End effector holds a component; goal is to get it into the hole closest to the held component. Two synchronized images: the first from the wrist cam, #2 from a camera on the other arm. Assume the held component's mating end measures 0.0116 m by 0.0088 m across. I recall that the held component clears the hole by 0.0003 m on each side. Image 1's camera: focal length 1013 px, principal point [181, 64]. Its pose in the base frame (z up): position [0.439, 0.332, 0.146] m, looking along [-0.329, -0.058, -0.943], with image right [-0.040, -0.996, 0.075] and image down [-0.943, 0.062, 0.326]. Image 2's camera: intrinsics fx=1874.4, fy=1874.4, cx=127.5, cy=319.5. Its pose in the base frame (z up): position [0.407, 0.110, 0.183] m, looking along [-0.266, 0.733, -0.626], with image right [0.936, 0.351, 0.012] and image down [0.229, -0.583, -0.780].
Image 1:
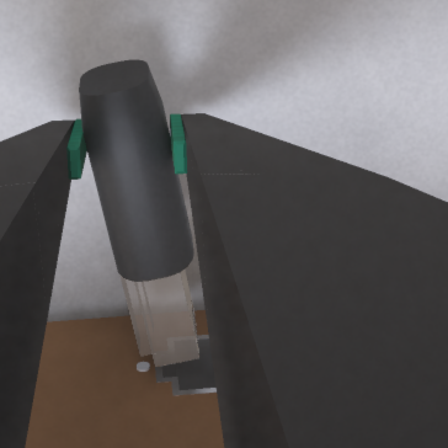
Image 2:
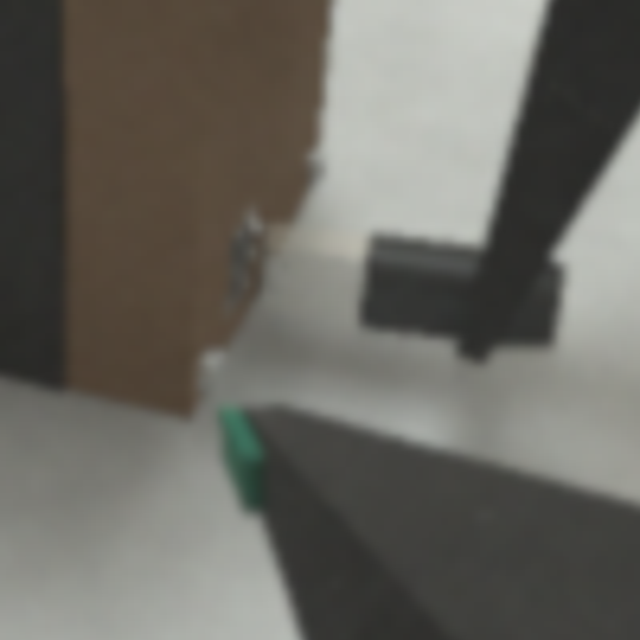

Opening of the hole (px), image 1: [200, 363]
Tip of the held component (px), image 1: [176, 340]
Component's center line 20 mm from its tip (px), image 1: [148, 225]
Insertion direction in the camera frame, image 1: [0.04, 0.94, 0.33]
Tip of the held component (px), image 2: [263, 266]
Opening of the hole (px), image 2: [239, 263]
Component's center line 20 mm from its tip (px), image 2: [397, 284]
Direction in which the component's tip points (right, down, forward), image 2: [-0.98, -0.14, 0.15]
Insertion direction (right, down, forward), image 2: [-0.94, -0.23, 0.27]
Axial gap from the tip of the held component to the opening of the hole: 2.8 mm
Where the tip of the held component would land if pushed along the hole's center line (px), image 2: [245, 262]
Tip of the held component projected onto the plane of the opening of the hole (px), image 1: [176, 356]
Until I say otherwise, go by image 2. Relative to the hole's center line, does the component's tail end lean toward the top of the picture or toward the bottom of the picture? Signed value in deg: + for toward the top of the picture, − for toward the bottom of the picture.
5
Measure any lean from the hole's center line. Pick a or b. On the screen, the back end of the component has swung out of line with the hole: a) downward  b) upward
b
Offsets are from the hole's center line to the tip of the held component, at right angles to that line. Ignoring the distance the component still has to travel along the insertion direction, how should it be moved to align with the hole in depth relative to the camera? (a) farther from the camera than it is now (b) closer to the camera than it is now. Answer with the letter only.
b
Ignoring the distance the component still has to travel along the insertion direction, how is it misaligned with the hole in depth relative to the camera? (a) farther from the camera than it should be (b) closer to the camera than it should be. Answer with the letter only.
a
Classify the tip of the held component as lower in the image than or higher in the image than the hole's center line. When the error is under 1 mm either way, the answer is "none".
none
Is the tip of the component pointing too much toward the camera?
Yes
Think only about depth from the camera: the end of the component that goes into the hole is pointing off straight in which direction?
Toward the camera
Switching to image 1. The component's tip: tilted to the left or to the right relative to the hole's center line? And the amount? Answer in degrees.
9° right
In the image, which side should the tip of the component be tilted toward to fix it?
Left
